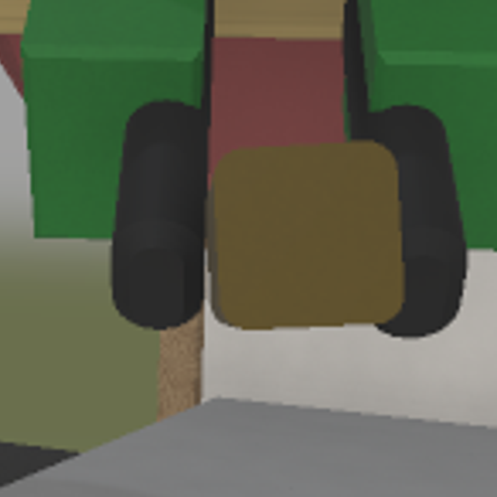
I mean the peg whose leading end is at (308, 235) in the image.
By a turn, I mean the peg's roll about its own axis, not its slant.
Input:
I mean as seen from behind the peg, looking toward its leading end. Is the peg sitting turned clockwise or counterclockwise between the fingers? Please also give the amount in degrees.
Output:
Clockwise, 5 deg
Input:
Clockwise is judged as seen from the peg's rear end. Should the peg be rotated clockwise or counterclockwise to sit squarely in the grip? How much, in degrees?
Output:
Counterclockwise, 5 deg
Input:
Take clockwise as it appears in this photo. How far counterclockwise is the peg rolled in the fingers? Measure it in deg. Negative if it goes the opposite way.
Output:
5
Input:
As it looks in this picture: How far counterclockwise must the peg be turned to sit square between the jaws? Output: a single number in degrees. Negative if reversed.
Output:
-5
